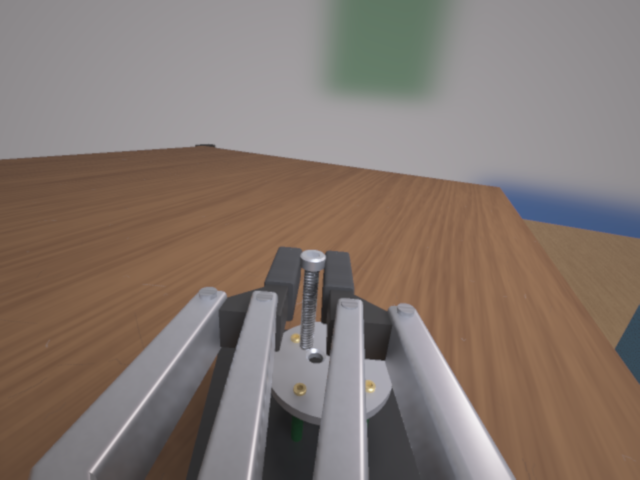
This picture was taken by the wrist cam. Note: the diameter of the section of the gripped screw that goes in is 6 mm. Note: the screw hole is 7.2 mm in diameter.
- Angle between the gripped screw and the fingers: 87 degrees
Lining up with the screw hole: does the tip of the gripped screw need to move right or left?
Right
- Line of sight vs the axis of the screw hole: 47 degrees
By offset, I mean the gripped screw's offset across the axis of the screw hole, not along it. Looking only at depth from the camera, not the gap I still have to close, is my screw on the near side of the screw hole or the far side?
It's on the near side.
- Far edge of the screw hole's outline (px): (316, 350)
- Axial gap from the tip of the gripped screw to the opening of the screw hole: 13.4 mm
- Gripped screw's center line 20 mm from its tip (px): (309, 306)
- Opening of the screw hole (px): (315, 356)
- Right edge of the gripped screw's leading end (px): (312, 346)
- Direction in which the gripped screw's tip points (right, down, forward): [-0.08, 0.91, 0.40]
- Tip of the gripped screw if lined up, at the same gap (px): (318, 332)
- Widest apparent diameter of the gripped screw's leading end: 14 px
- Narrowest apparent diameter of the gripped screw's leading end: 10 px
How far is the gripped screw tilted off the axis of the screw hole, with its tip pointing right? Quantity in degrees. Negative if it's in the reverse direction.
0
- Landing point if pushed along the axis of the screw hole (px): (304, 370)
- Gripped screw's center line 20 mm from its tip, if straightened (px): (309, 306)
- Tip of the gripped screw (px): (306, 346)
